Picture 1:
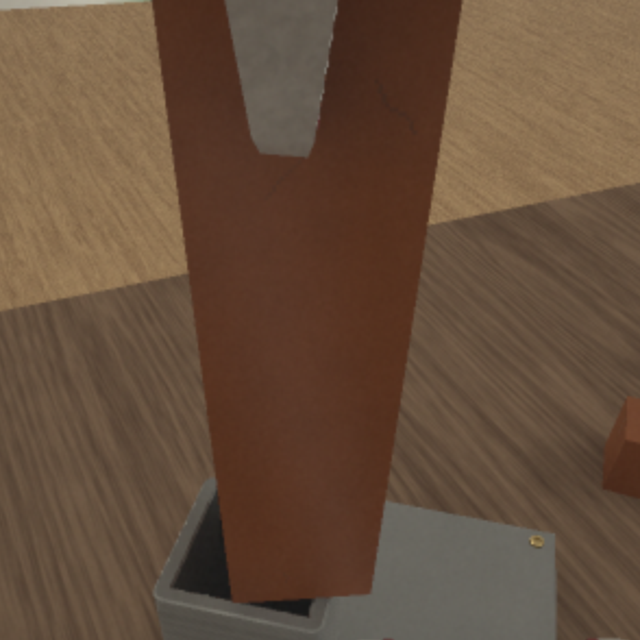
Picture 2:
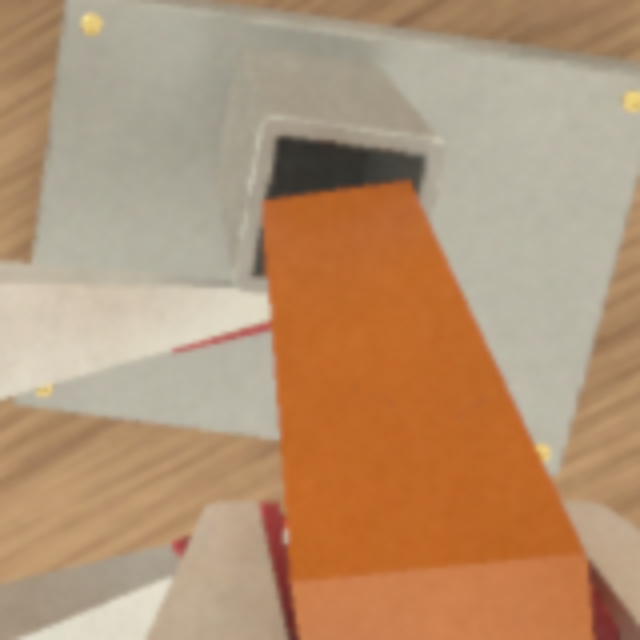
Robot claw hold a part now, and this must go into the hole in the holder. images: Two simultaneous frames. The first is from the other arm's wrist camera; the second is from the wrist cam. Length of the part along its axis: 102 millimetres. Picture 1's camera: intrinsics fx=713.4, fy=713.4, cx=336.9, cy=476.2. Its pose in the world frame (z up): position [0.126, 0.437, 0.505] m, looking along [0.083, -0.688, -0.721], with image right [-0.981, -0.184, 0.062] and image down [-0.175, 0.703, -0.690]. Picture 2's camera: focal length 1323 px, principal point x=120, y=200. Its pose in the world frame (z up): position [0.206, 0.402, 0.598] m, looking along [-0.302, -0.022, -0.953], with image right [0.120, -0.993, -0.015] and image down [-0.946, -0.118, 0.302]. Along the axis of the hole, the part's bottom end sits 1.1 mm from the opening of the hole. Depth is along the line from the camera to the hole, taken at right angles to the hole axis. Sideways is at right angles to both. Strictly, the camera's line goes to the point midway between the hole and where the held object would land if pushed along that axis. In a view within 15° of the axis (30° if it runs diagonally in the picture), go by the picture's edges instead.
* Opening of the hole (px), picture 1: x=259, y=546
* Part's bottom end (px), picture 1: x=297, y=542
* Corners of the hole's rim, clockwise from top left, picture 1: x=216, y=487, x=336, y=511, x=307, y=615, x=172, y=586
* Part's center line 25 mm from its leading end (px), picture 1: x=298, y=442
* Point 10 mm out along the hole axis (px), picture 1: x=257, y=508
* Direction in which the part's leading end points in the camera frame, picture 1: [-0.04, 0.64, 0.76]
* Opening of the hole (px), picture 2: x=338, y=217
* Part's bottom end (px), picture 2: x=343, y=260
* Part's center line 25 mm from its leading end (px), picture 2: x=359, y=322
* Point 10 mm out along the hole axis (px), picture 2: x=348, y=239
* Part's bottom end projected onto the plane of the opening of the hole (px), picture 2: x=342, y=258
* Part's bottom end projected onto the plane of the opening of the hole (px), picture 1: x=297, y=546
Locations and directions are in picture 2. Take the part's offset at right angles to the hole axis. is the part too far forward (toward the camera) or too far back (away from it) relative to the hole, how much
too far back, 6.3 mm
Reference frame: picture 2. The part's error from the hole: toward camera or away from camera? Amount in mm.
Away from camera, 6.3 mm.
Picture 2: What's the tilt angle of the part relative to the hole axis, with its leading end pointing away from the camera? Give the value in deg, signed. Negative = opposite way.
+2
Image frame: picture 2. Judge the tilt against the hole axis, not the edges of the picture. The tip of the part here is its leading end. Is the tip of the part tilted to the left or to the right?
The tip is tilted to the right.
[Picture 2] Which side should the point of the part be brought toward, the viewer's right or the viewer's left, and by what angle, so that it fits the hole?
The viewer's left, 3°
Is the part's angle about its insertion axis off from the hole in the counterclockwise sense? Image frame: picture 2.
Yes.
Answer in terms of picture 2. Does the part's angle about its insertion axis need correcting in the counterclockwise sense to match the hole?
No.
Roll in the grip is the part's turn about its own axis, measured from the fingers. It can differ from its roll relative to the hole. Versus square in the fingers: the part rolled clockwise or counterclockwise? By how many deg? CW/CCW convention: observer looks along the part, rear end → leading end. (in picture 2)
9° counterclockwise
